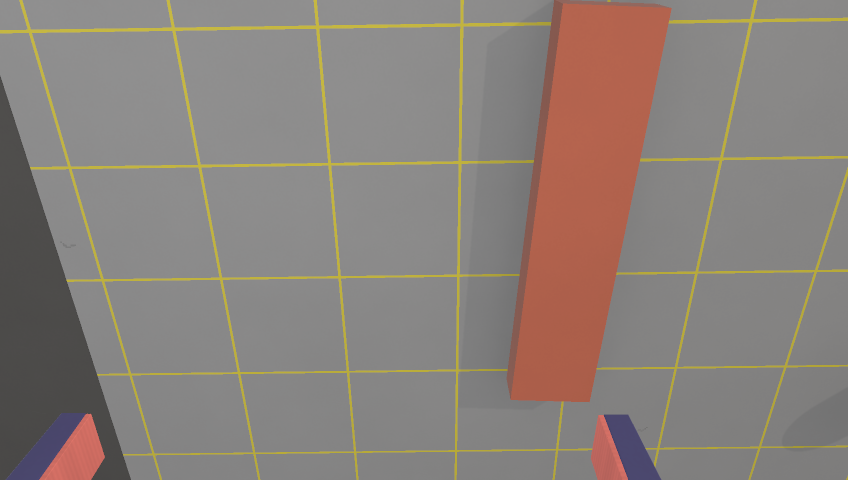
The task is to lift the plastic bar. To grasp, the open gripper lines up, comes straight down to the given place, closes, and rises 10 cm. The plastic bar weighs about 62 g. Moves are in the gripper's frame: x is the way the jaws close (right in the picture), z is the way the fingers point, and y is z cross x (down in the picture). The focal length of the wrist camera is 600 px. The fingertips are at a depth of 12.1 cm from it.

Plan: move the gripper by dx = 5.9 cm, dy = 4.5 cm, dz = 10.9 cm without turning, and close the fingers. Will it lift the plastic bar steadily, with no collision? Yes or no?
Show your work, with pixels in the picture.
Open fingertips: (406, 318) and (657, 319)
Their height above the table: 0.8 cm
Way in: clear.
The fingers overlap it by 0.6 cm from their tips.
Width at the pads: 3.4 cm
Once gripped, the pads press on it about 5° from head-on.
Weight: about 62 g
Center of mass: (574, 226), 4.0 cm horizontally from the middle of where it's gripped
The pads can hold that.
Answer: Yes
